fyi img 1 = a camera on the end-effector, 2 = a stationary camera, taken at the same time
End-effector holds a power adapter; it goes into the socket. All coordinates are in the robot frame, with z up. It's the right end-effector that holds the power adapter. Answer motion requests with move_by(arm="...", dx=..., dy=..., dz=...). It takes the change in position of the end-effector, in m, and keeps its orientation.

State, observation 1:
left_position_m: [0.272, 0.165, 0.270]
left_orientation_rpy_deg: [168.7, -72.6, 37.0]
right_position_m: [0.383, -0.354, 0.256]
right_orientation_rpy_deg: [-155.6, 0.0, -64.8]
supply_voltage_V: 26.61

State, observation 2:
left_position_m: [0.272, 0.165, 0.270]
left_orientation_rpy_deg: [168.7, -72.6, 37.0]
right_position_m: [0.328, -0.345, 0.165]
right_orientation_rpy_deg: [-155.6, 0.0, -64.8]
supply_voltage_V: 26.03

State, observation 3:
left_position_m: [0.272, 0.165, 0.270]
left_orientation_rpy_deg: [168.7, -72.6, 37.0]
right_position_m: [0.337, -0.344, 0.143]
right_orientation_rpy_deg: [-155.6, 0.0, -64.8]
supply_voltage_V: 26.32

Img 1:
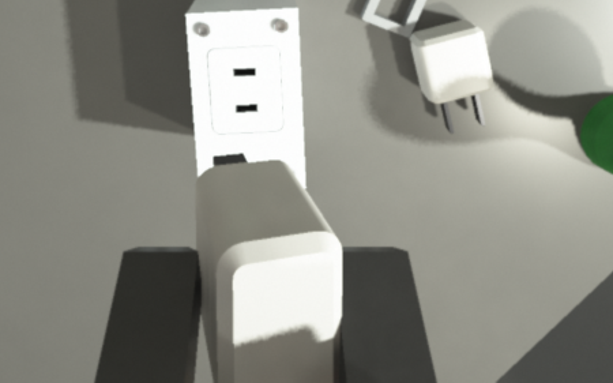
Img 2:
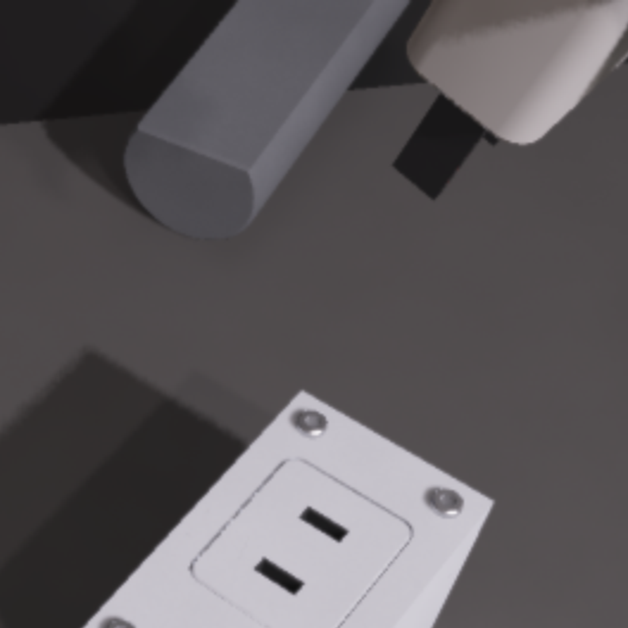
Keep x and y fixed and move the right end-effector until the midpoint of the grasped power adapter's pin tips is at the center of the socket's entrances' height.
move_by(arm="right", dx=0.000, dy=0.000, dz=-0.075)
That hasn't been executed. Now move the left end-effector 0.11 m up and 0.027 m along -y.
move_by(arm="left", dx=0.000, dy=-0.027, dz=0.110)
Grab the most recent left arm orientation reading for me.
[168.7, -72.6, 37.0]
